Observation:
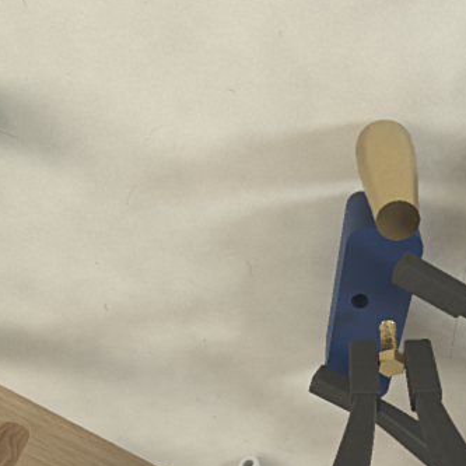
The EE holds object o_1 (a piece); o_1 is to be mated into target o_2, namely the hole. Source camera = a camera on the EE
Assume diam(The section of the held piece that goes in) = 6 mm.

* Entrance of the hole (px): [360, 301]
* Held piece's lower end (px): [387, 325]
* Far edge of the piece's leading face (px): [388, 331]
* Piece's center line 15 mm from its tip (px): [390, 354]
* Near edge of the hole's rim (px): [359, 293]
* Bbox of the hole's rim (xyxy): [351, 293, 369, 308]
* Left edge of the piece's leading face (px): [380, 326]
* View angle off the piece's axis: 43 degrees
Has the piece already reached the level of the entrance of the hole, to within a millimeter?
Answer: No
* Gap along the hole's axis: 9.9 mm
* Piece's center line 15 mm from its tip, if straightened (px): [390, 351]
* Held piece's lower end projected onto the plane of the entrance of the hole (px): [385, 310]
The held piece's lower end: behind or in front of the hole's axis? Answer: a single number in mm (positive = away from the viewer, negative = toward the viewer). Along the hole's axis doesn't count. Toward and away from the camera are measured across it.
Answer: 5.2
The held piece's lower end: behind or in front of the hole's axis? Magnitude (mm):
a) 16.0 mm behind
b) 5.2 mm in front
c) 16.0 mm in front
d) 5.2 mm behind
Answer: d
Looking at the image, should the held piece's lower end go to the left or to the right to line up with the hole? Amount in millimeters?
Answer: 9.9 mm left
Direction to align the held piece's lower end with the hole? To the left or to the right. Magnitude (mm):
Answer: 9.9 mm left
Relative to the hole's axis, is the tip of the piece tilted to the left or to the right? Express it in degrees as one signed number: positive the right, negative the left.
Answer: 1
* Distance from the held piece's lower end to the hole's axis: 11.2 mm
